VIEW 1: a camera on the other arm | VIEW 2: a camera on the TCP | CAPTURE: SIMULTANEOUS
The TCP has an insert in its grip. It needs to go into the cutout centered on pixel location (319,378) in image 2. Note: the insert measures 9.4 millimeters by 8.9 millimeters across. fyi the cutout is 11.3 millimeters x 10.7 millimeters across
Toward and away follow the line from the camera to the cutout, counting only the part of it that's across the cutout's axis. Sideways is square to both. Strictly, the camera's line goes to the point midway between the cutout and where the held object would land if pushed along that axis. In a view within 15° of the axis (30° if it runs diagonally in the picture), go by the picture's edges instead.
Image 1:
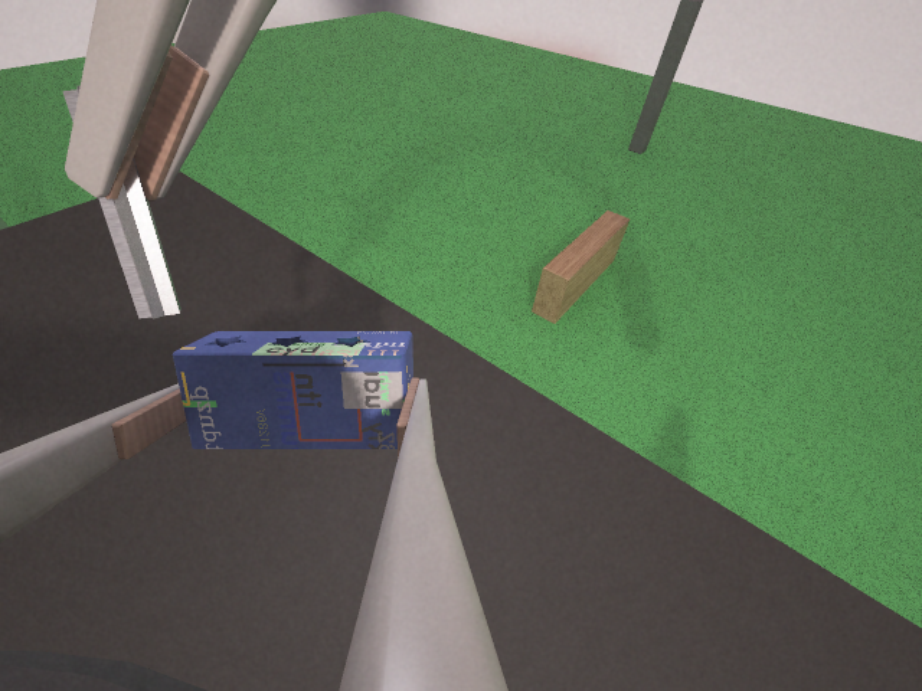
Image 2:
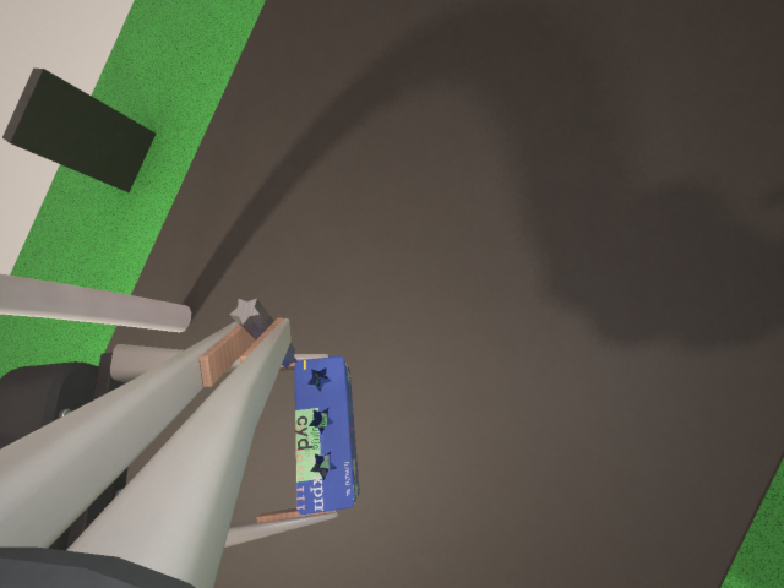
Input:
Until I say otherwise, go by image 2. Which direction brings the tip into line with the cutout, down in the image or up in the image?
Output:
down
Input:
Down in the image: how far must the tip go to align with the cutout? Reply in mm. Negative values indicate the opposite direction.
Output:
7
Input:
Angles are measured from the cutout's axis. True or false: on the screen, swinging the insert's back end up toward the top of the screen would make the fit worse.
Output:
True
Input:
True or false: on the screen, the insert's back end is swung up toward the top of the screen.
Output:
True
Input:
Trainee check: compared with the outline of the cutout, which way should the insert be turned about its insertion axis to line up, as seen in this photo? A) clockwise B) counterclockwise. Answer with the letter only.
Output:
B
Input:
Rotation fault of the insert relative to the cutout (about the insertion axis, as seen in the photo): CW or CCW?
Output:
CW
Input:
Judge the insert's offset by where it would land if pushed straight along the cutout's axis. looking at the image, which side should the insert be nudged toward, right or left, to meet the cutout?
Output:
right
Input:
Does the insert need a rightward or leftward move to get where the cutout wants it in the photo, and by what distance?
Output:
Rightward, 12 mm
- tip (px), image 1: [162, 314]
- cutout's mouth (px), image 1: [225, 341]
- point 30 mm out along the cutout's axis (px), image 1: [207, 233]
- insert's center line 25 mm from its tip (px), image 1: [129, 211]
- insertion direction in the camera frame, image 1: [0.00, 0.95, 0.30]
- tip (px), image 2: [287, 358]
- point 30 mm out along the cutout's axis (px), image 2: [305, 366]
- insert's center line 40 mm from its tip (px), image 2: [256, 322]
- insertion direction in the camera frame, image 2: [0.00, 0.37, 0.93]
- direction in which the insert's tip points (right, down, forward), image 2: [0.02, 0.46, 0.89]
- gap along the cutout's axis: 10 mm
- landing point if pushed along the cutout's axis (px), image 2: [293, 363]
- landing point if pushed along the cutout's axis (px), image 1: [170, 354]
